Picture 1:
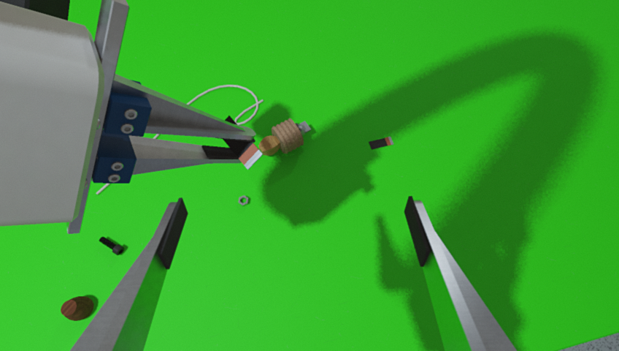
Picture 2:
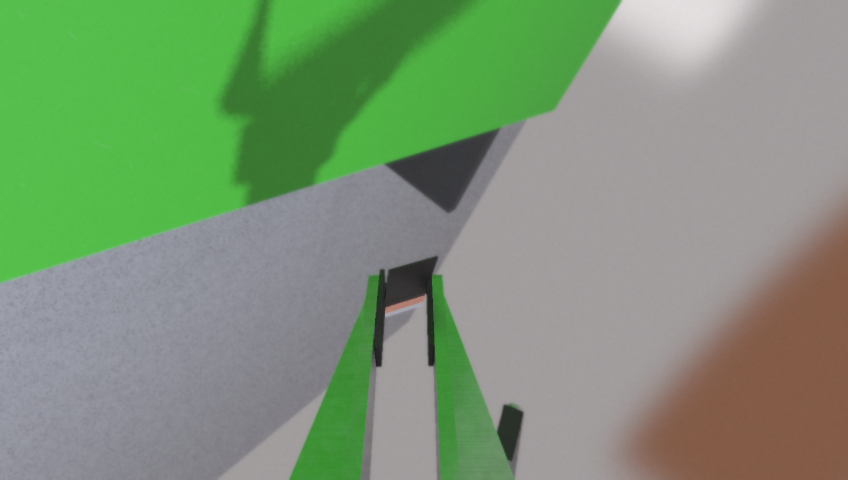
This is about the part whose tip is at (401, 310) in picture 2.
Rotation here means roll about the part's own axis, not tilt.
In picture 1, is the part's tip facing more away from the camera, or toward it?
toward

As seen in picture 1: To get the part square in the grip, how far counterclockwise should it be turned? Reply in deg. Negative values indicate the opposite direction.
20.0

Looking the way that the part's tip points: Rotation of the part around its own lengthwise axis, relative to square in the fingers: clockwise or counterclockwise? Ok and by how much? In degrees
counterclockwise, 20.0°

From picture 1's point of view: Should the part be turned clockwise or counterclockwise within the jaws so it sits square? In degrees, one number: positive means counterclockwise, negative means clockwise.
20.0
